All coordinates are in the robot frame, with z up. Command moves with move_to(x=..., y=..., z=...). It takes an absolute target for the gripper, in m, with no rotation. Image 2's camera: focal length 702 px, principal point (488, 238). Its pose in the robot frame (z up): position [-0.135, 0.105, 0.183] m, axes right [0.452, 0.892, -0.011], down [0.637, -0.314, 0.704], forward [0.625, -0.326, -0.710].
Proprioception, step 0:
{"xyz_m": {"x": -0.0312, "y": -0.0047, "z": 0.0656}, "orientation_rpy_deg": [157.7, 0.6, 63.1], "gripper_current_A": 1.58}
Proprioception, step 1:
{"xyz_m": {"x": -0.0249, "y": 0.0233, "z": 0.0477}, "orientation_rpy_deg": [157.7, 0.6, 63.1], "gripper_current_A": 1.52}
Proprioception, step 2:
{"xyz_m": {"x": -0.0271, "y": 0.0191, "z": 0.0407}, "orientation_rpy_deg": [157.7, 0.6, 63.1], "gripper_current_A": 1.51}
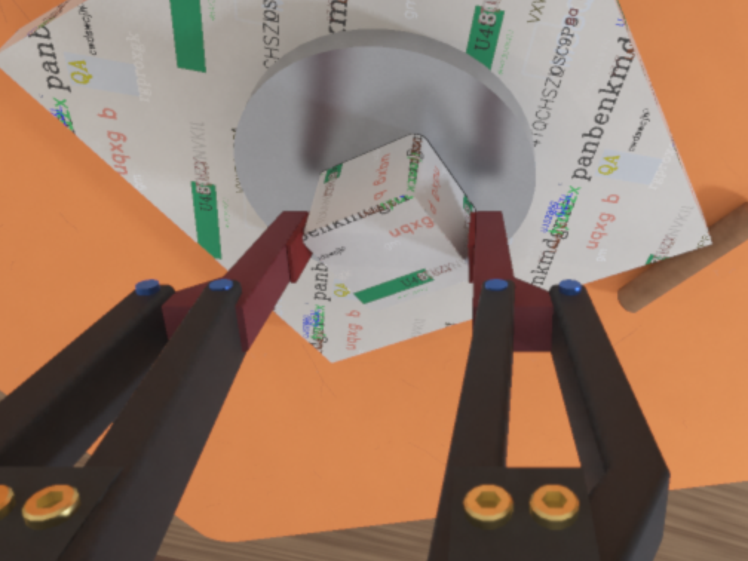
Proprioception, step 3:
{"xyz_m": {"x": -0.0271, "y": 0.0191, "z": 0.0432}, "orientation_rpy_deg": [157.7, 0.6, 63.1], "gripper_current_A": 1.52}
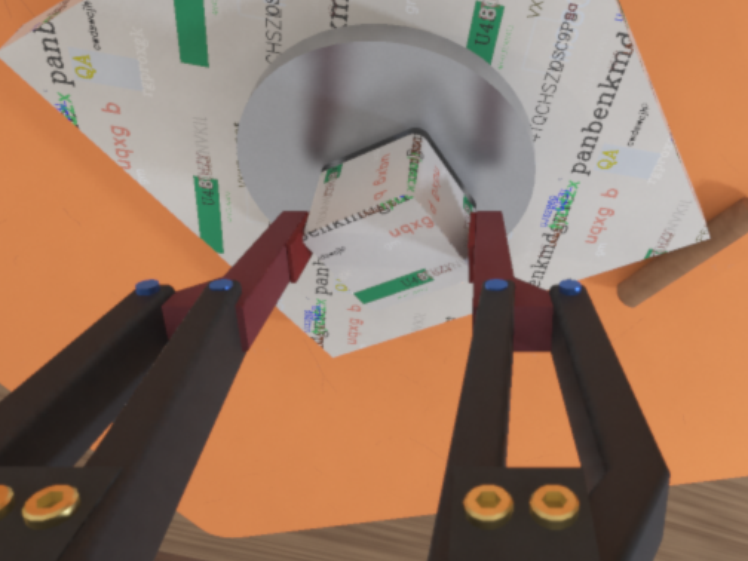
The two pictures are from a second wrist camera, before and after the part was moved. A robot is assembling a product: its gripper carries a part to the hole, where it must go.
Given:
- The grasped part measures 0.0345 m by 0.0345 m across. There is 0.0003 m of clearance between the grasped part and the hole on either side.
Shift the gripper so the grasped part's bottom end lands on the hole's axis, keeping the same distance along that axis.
move_to(x=-0.0268, y=0.0191, z=0.0432)
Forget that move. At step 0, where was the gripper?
{"x": -0.0312, "y": -0.0047, "z": 0.0656}
